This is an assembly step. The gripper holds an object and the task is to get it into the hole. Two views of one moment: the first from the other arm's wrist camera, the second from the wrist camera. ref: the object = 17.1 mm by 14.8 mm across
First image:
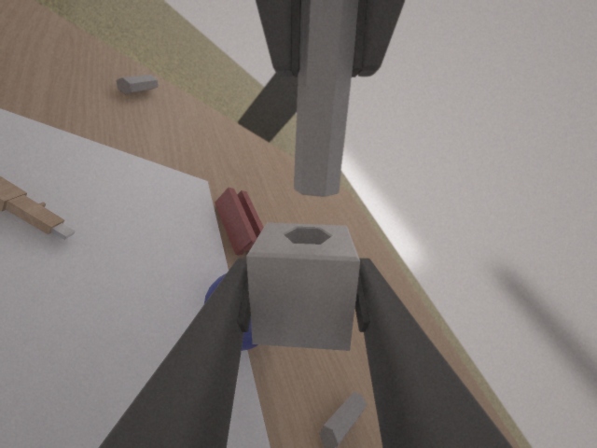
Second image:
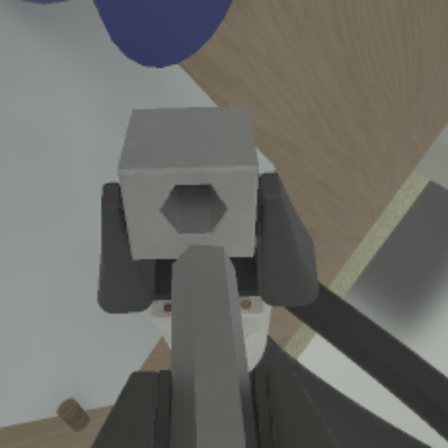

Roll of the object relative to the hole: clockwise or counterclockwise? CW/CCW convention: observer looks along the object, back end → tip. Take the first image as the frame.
Clockwise
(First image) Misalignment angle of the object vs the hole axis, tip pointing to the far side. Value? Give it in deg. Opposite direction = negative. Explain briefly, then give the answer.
If it were straight, the object would be seen about 78° from end-on
It's seen about 78° from end-on
Its back end leans 78 - 78 = 0°
=> 0
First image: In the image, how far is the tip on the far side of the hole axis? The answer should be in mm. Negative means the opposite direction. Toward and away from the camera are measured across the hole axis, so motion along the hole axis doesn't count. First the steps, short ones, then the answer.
The first image: tip at (315, 191), hole at (307, 234)
The second image: tip at (203, 265), hole at (193, 211)
Let g be the gap along the axis, d the offset away from the first image's camera, and s the offset to the right in the first image
s ≈ 2.7 mm
In the first image it looks 15.9 mm out along the axis: 0.92 g + 0.39 d - 0.01 s = 15.9
In the second image it looks 14.5 mm out along the axis: 0.57 g - 0.82 d - 0.05 s = 14.5
Solving: g = 19.2 mm, d = -4.5 mm
=> -4.5
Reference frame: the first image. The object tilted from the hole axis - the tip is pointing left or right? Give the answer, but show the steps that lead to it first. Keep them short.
Tip at (315, 191)
50 mm back along its center line: (327, 27)
If it were straight, that would be at (322, 27)
The difference has a component of 5.8 px right
At about 3.35 px/mm, that's 5.8 / 3.35 = 1.7 mm
Its back end leans asin(1.7 / 50) = 2° that way, so its tip points left
=> Left
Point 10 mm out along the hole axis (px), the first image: (308, 211)
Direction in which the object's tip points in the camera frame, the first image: [-0.05, 0.94, 0.33]
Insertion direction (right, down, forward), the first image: [-0.02, 0.95, 0.33]
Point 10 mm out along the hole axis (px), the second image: (193, 231)
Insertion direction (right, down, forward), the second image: [0.00, -0.68, 0.73]
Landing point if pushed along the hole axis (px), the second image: (203, 223)
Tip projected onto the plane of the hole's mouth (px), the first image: (313, 239)
